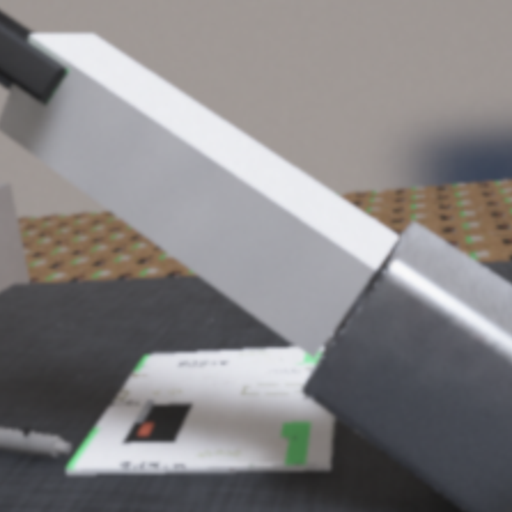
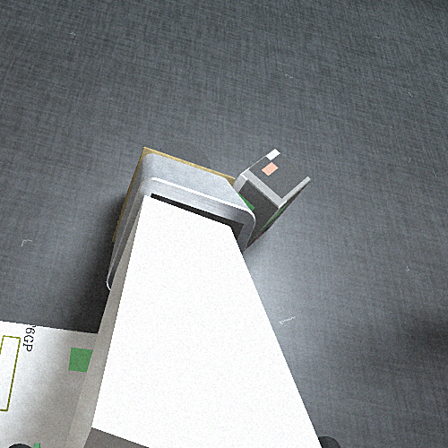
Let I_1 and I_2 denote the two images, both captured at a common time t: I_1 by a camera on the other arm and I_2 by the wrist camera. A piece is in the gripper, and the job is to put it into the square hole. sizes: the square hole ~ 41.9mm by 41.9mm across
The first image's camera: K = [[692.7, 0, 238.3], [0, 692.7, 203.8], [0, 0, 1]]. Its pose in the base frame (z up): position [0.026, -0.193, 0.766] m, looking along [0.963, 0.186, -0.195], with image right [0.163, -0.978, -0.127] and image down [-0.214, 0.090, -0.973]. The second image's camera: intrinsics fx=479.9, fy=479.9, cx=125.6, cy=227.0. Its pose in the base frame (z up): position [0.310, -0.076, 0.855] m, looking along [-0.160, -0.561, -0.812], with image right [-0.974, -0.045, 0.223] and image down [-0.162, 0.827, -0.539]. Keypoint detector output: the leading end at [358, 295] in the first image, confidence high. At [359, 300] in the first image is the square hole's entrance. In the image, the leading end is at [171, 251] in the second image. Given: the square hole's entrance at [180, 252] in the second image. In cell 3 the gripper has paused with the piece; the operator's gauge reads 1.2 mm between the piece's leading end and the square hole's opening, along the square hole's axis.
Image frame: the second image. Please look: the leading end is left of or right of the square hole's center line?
Left
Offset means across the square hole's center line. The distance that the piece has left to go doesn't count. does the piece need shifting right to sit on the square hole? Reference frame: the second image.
yes
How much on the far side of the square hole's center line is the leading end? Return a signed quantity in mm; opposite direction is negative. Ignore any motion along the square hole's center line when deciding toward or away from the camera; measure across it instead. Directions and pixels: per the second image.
-2
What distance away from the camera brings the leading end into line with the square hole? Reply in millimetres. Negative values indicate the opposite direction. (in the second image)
2
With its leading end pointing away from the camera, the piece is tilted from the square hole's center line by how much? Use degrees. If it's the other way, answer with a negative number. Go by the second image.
0.4
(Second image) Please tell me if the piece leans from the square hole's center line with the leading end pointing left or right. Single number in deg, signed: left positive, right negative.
-2.3
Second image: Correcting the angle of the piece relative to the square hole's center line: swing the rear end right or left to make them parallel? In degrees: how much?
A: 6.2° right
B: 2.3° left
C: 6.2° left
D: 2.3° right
D
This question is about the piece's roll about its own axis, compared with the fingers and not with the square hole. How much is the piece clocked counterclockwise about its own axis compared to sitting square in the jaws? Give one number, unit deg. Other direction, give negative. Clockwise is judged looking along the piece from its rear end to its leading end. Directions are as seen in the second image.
-23.4
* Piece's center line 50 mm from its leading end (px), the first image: [240, 214]
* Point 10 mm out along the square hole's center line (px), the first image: [334, 283]
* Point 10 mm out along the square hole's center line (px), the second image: [182, 260]
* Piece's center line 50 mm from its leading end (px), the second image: [171, 300]
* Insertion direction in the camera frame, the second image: [0.05, -0.29, 0.96]
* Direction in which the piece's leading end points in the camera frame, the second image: [0.09, -0.29, 0.95]
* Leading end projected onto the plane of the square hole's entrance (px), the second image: [170, 250]
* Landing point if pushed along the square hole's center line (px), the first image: [360, 297]
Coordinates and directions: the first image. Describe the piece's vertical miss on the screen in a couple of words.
Too far up
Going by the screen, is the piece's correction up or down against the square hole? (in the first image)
The correction is down on the screen.
